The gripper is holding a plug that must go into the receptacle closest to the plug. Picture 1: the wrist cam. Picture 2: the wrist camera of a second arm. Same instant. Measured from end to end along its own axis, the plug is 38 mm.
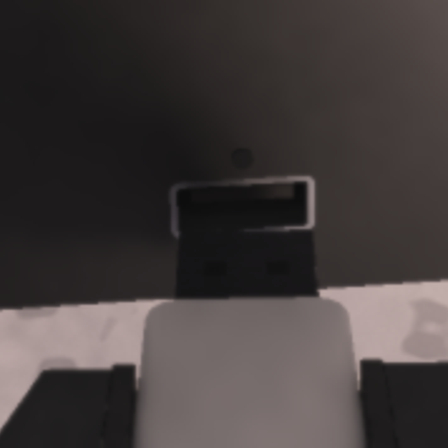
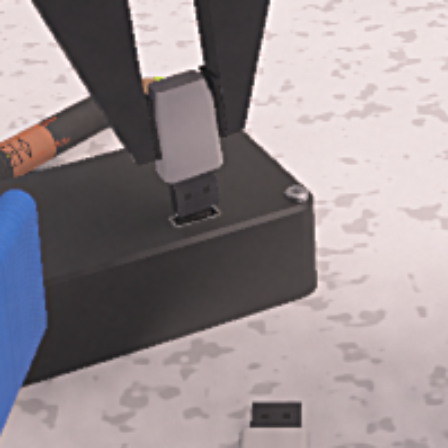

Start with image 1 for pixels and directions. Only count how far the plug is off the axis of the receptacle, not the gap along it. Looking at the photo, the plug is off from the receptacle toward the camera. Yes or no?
No
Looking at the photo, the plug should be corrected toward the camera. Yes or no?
Yes
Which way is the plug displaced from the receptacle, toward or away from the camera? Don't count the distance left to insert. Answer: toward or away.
away
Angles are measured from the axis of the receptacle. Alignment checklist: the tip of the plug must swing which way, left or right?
left
